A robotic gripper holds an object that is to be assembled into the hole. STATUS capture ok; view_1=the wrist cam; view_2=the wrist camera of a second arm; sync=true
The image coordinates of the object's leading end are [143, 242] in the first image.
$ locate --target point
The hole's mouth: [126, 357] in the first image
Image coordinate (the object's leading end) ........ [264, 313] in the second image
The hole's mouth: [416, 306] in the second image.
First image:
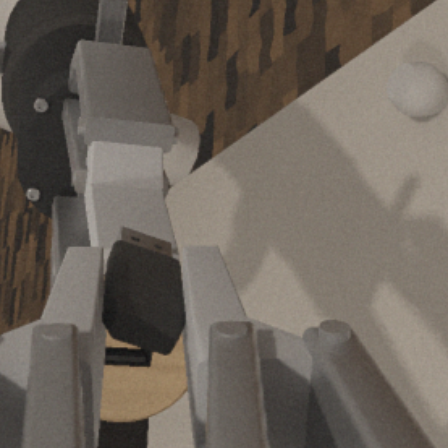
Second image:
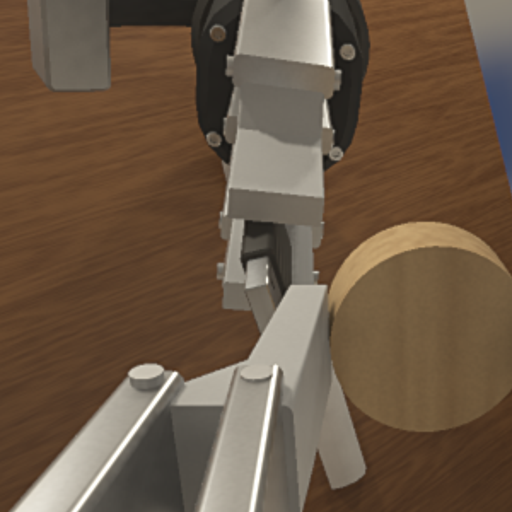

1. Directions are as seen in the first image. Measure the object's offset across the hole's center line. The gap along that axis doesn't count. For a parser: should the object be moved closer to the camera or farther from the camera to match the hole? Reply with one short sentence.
It should be moved farther from the camera.
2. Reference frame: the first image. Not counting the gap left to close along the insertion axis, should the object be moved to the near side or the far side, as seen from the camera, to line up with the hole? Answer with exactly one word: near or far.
far
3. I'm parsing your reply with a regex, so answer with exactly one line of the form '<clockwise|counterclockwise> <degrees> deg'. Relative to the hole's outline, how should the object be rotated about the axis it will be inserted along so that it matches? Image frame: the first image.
counterclockwise 12 deg
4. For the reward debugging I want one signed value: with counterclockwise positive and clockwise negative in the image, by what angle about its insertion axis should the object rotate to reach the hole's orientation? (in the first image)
12°
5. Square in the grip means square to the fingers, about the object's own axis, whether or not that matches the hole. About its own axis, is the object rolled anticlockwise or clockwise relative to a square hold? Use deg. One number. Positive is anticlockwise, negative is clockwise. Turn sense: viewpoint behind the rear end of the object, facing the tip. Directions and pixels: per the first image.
-20
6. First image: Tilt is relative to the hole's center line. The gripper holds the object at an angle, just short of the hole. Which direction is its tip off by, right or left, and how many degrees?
Right, 8 degrees
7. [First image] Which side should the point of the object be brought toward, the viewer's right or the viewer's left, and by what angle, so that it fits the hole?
The viewer's left, 8°
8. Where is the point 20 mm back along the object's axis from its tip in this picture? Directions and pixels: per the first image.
[143, 278]
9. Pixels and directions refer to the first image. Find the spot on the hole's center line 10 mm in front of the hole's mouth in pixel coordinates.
[131, 377]
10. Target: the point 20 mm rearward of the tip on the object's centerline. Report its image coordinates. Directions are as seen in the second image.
[267, 265]
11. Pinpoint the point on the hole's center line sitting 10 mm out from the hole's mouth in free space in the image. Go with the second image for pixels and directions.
[409, 288]
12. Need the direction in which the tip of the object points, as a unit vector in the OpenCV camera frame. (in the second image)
[0.14, 0.53, -0.83]
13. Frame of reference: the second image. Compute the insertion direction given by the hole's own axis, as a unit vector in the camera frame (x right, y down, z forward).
[0.17, 0.41, -0.89]
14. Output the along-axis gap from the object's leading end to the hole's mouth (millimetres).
1.0
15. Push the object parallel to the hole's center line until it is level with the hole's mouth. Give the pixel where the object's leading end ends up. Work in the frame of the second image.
[264, 315]
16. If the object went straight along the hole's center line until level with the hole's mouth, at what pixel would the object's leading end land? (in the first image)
[142, 241]
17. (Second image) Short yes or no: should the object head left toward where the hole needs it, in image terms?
No
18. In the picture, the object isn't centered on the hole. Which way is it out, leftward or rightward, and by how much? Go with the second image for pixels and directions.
Leftward, 29.1 mm
